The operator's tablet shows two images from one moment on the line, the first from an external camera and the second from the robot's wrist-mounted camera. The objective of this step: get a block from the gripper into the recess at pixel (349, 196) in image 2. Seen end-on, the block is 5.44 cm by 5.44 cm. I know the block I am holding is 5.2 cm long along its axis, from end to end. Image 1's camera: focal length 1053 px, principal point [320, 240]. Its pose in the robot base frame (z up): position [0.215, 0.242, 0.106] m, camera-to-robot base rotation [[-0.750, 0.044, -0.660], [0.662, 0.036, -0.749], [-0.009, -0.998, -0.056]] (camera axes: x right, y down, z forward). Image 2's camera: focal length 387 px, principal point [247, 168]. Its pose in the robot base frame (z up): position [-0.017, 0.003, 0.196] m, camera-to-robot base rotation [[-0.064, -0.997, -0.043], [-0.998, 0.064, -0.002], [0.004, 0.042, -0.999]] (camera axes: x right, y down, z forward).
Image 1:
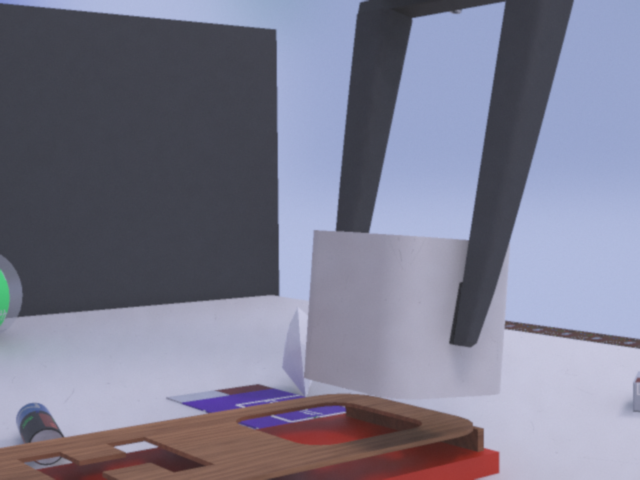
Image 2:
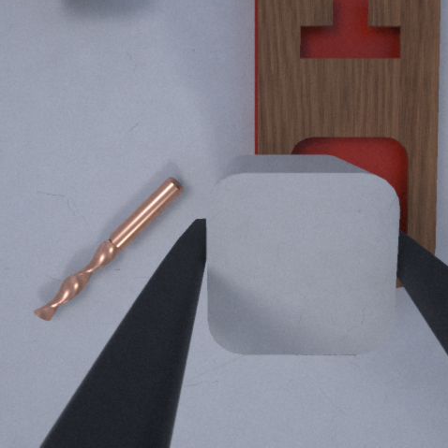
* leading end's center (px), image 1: [401, 384]
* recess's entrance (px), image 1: [328, 421]
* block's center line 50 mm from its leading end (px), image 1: [410, 241]
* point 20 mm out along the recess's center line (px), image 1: [327, 367]
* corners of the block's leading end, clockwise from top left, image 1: [291, 375], [405, 371], [513, 393], [395, 400]
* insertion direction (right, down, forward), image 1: [0.01, 1.00, 0.06]
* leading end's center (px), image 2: [284, 219]
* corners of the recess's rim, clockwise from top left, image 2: [289, 137], [409, 137], [407, 255], [289, 255]
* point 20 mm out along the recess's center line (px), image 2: [361, 202]
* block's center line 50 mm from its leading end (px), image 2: [301, 264]
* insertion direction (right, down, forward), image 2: [0.00, -0.04, 1.00]
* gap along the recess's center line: 17.6 mm
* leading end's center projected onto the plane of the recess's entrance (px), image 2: [281, 212]
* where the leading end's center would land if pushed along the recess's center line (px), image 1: [401, 434]
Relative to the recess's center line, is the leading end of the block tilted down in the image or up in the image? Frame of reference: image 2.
up
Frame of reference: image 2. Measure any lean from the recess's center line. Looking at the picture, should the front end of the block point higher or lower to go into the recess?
lower
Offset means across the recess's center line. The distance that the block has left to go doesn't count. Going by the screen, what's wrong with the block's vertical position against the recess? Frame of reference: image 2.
It's low
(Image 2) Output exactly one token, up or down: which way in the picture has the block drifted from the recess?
down
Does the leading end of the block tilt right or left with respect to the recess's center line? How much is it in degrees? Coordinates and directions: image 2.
0°
